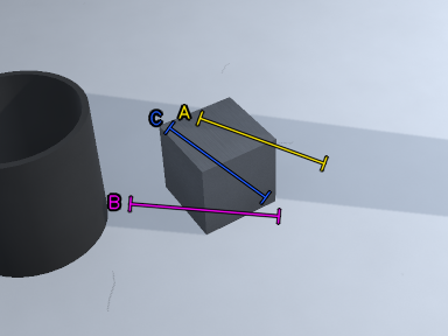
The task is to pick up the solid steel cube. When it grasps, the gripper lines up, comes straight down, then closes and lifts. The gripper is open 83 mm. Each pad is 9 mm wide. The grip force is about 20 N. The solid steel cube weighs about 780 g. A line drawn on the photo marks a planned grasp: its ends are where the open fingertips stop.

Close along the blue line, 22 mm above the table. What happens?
It's held firmly, and lifts cleanly.
